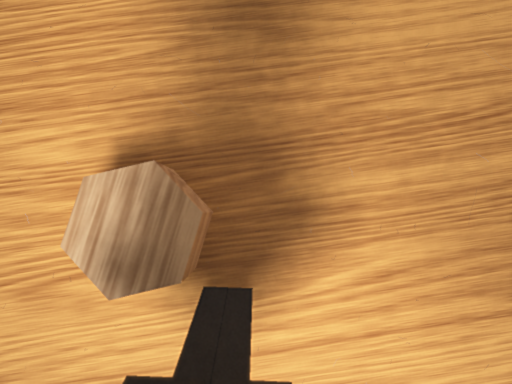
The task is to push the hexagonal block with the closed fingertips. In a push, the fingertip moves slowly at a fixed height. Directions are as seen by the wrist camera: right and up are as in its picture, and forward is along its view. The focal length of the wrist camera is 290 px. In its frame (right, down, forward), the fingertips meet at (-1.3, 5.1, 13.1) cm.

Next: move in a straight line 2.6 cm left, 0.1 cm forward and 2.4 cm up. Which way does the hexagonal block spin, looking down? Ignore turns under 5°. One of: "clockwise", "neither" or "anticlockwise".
neither

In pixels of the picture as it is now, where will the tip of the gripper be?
(171, 249)
